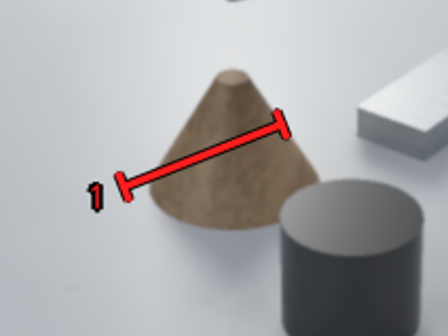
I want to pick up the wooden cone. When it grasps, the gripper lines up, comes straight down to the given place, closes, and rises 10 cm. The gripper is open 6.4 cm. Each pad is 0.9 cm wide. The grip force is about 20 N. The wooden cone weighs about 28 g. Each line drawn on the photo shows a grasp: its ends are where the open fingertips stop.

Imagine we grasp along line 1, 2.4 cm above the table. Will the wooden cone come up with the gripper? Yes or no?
No
